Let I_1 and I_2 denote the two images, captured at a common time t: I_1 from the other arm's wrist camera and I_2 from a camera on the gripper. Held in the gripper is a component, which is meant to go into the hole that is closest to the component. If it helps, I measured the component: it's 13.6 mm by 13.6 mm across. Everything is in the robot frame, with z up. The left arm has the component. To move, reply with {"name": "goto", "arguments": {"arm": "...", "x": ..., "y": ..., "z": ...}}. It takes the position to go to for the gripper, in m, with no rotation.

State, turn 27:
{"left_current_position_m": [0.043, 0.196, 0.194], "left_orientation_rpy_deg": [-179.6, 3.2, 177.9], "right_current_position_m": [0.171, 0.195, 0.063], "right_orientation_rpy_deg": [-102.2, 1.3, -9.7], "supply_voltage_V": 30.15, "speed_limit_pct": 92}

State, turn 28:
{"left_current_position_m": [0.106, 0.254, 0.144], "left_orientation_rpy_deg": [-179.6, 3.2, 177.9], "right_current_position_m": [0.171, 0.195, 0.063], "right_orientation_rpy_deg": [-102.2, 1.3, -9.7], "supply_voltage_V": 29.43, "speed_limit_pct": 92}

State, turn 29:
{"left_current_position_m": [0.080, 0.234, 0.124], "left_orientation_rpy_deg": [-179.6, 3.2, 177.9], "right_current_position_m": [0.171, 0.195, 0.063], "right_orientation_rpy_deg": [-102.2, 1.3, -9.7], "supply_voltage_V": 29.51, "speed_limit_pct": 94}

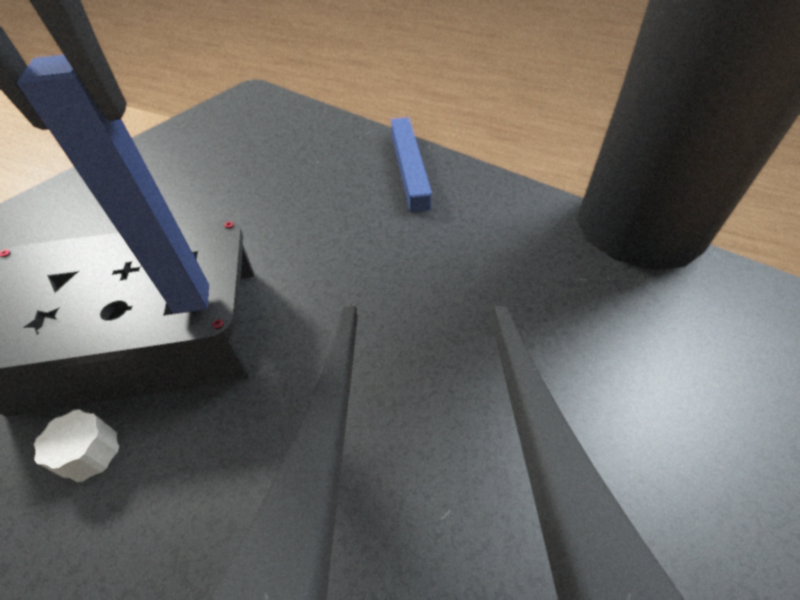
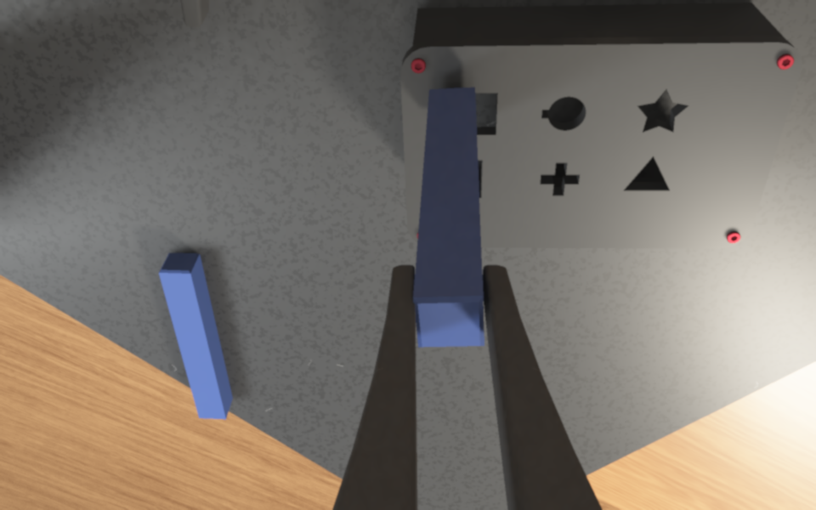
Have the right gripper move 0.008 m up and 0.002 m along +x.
{"name": "goto", "arguments": {"arm": "right", "x": 0.173, "y": 0.195, "z": 0.071}}
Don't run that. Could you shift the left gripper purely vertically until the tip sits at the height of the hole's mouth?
{"name": "goto", "arguments": {"arm": "left", "x": 0.080, "y": 0.234, "z": 0.120}}
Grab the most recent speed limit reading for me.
94%
